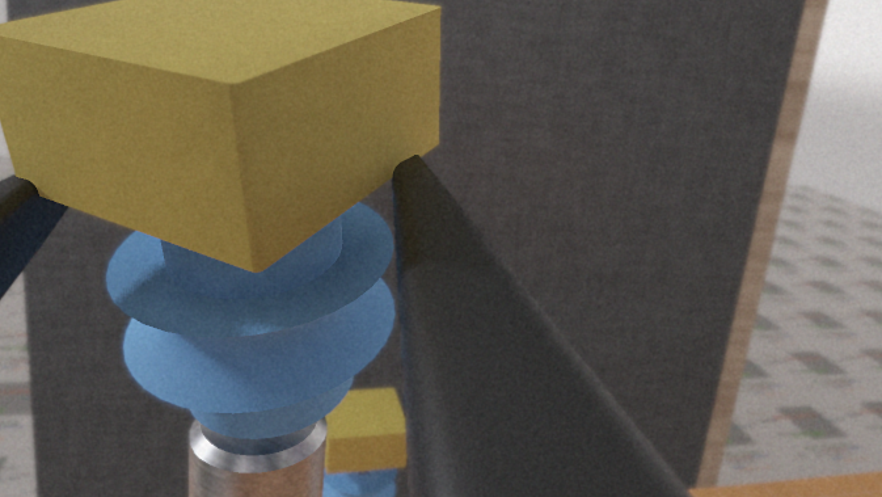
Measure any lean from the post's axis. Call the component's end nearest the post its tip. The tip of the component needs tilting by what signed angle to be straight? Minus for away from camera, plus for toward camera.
+10°

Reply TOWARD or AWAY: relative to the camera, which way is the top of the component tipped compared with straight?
TOWARD

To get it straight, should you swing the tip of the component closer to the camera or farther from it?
closer

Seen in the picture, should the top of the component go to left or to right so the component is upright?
right

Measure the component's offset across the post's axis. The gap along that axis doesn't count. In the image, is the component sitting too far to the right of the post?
Yes
